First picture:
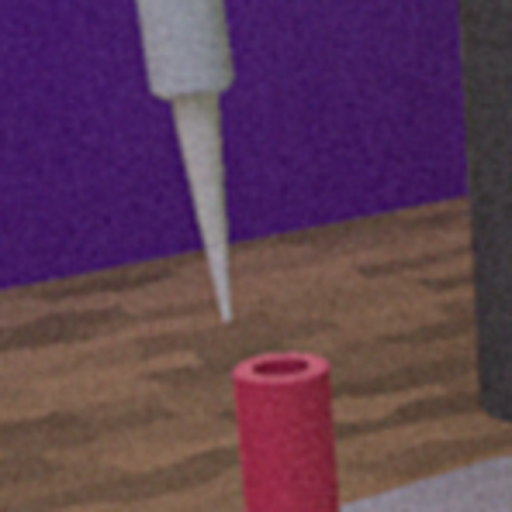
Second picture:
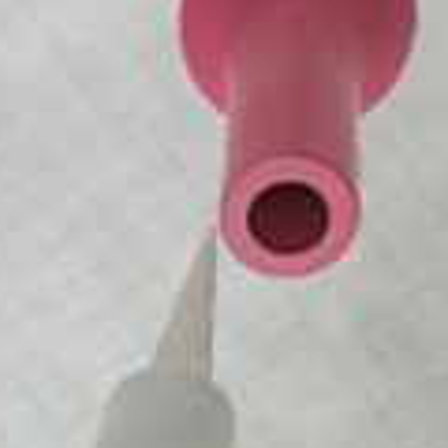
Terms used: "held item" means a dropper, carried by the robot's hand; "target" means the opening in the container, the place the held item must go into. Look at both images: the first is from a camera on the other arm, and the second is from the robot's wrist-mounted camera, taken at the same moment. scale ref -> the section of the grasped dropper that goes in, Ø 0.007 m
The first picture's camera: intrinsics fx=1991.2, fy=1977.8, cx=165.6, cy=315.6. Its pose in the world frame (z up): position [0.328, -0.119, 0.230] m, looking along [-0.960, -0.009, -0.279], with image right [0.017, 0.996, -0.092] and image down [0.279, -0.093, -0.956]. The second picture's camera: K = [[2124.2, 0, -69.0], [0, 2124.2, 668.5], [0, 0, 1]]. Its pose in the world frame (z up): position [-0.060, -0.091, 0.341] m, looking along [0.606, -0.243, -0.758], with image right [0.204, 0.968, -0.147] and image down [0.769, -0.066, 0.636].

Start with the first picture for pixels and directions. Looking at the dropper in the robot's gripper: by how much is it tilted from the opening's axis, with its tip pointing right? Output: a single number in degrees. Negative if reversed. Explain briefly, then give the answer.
Tip at [227, 319]
30 mm back along its center line: [198, 124]
If it were straight, that would be at [210, 123]
The difference has a component of 12.1 px left
At about 6.88 px/mm, that's 12.1 / 6.88 = 1.8 mm
Its tail end leans asin(1.8 / 30) = 3° that way, so its tip points right
Answer: 3
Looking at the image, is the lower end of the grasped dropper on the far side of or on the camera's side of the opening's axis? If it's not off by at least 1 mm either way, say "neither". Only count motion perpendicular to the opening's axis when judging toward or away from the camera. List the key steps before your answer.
The first picture: tip at [227, 319], opening at [280, 367]
The second picture: tip at [212, 231], opening at [288, 218]
Let g be the gap along the axis, d the offset away from the first picture's camera, and s the offset to the right in the first picture
s ≈ -7.3 mm
In the first picture it looks 7.8 mm out along the axis: 0.95 g + 0.31 d = 7.8
In the second picture it looks 1.3 mm out along the axis: 0.46 g - 0.88 d - 0.09 s = 1.3
Solving: g = 7.2 mm, d = 3.0 mm
Answer: far side
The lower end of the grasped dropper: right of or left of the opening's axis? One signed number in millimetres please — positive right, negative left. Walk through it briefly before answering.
Tip at [227, 319], opening at [280, 367]
Gap along the axis ≈ 7.2 mm
Pushed straight in, it lands at [231, 364]
Its miss has a component of 48.9 px left
Scale that way ≈ 6.69 px/mm
Offset = 48.9 / 6.69 = 7.3 mm
Answer: -7.3
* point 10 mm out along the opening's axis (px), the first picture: [275, 303]
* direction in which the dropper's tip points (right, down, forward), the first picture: [0.15, 0.95, 0.27]
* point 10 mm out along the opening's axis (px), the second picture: [286, 265]
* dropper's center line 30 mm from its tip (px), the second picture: [176, 388]
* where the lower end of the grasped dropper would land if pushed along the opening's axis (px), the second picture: [215, 197]
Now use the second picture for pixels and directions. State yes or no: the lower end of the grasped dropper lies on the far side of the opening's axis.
no
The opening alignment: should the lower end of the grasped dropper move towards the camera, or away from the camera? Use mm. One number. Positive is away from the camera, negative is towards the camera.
2.1
